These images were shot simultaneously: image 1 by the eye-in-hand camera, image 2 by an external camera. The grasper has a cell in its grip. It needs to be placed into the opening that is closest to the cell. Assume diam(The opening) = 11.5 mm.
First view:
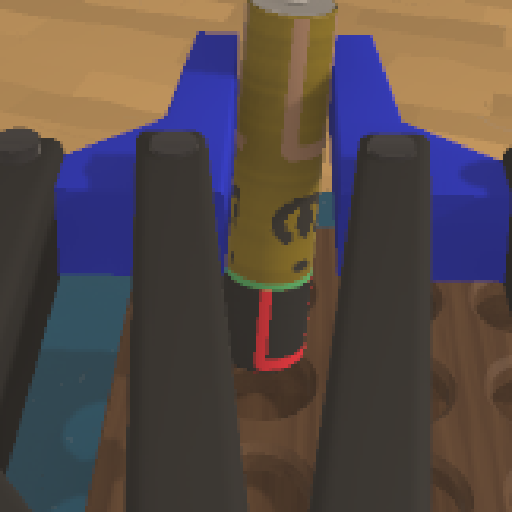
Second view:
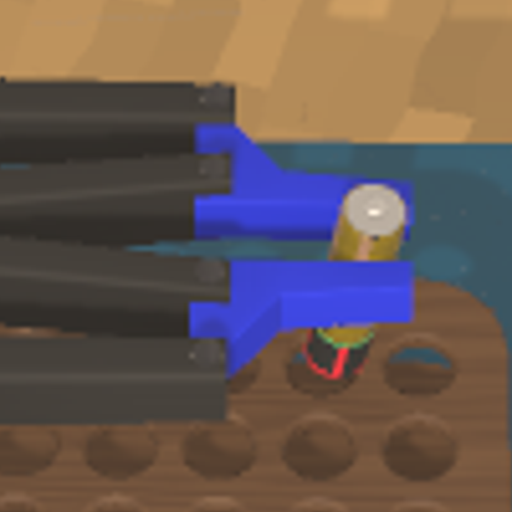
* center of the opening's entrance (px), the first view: (262, 379)
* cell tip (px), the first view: (260, 349)
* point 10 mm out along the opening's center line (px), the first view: (264, 311)
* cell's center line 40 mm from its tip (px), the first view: (289, 34)
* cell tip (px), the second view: (335, 352)
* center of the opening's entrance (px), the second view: (321, 363)
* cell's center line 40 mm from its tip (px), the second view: (371, 223)
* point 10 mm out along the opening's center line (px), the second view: (321, 329)
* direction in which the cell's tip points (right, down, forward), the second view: [-0.15, 0.56, 0.81]
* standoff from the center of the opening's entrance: 2 mm
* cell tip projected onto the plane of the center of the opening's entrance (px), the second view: (335, 361)
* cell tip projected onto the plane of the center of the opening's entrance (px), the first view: (259, 365)
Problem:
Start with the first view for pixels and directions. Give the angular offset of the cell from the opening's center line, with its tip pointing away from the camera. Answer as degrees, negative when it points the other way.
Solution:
-8
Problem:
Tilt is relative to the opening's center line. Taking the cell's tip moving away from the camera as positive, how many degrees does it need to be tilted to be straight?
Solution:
8°
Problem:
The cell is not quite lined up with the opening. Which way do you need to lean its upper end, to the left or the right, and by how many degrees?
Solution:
To the left, 3°
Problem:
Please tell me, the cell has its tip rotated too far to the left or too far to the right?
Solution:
Too far to the left.
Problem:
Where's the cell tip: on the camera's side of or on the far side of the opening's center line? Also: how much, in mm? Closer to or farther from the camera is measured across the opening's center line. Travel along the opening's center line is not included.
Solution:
far side, 2 mm
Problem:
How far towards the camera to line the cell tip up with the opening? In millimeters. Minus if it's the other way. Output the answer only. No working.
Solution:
2
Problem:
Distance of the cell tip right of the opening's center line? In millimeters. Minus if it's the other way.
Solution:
0
